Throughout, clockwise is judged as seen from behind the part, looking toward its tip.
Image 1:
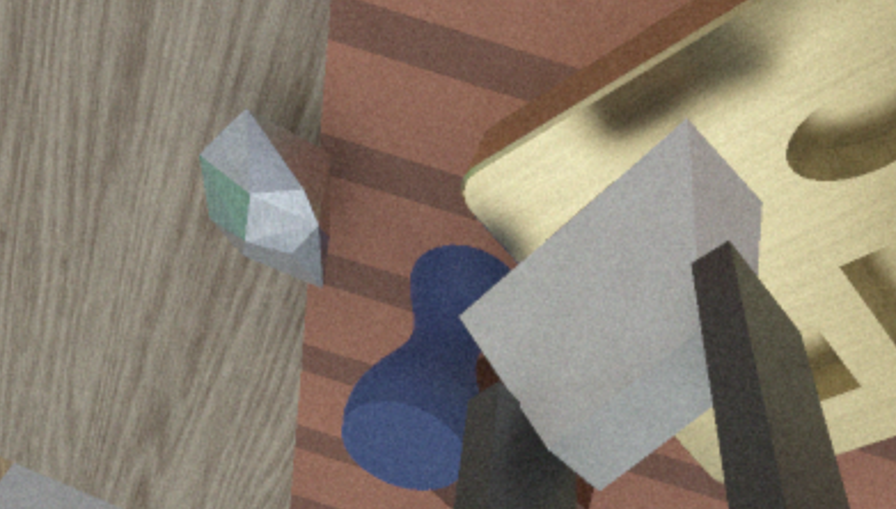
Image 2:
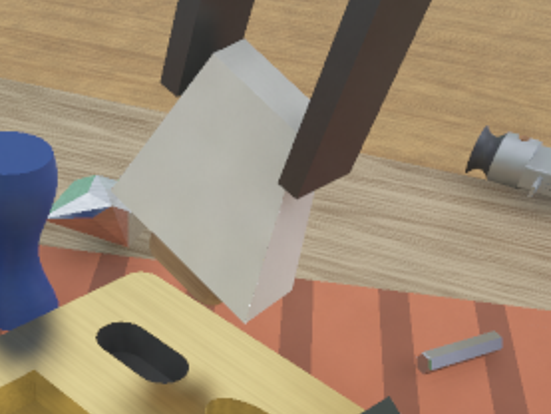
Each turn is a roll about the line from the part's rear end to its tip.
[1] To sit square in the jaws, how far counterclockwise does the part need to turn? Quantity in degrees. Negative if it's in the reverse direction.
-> -4.6
